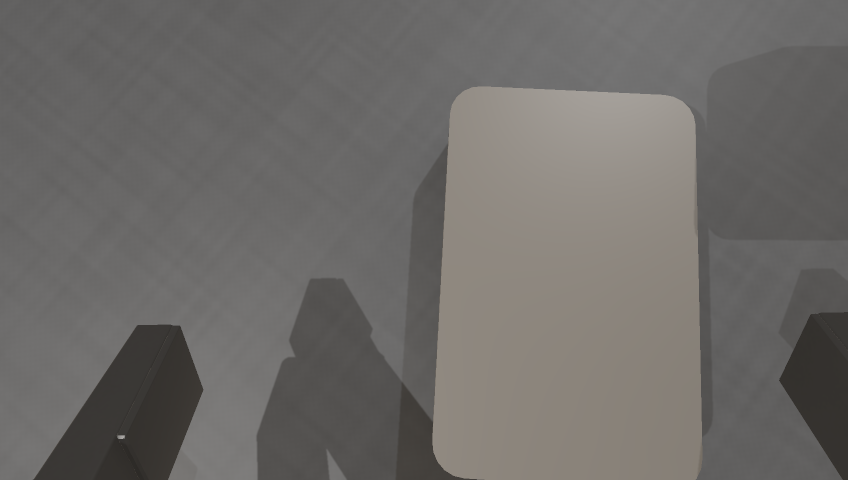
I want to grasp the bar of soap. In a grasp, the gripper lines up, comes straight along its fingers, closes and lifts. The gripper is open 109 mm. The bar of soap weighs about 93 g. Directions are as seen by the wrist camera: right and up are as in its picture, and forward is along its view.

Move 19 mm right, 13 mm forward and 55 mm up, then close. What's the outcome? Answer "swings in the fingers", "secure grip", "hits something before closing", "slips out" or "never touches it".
never touches it

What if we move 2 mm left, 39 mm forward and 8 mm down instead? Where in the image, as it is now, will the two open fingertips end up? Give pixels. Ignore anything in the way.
(245, 358) and (685, 350)
